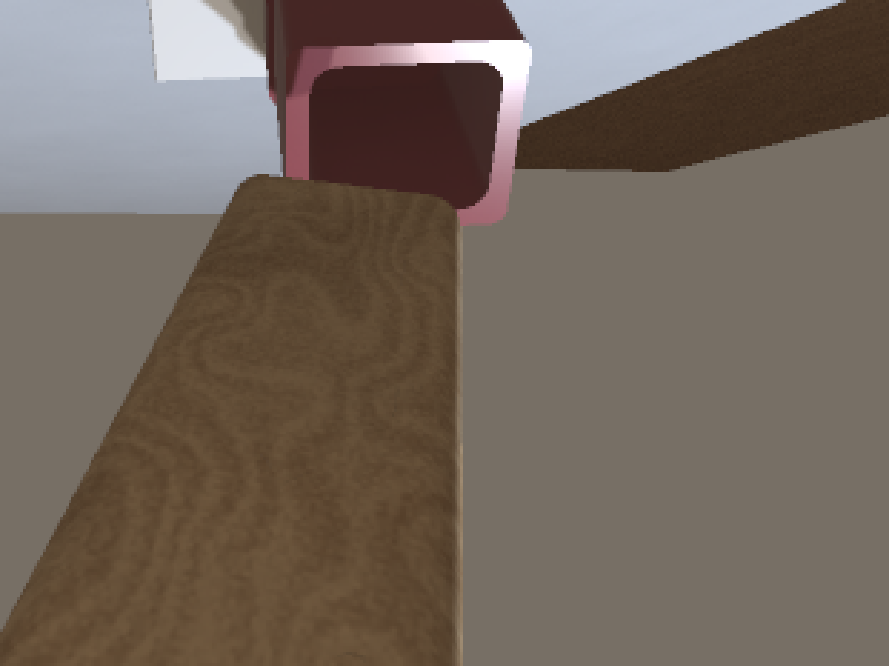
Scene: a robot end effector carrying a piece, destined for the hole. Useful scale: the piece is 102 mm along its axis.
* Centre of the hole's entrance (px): [402, 142]
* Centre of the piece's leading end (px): [340, 286]
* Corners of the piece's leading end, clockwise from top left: [233, 170], [464, 198], [446, 401], [230, 365]
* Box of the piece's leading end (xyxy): [230, 170, 464, 401]
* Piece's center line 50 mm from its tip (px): [286, 522]
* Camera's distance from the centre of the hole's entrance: 19.4 cm
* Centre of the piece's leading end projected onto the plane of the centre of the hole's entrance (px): [318, 139]
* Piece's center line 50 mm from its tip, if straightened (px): [387, 603]
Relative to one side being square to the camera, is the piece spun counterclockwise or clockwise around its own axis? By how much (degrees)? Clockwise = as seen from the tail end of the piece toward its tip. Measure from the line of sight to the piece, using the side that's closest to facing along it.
Counterclockwise, 8.7 degrees
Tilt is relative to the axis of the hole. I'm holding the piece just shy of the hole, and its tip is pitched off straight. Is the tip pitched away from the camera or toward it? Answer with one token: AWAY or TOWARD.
AWAY
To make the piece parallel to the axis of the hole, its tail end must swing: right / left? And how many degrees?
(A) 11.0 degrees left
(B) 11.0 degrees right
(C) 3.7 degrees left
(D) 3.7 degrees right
B
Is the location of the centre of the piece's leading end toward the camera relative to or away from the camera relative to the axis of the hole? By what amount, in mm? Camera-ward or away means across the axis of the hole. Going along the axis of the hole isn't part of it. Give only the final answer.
Toward, 5.3 mm
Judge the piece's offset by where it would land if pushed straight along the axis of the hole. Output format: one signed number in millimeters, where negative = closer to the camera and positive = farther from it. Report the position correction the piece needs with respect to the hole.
5.3
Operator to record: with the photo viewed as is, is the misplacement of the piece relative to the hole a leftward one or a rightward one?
Leftward
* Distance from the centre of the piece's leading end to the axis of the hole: 18.5 mm
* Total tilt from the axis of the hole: 21.0 degrees
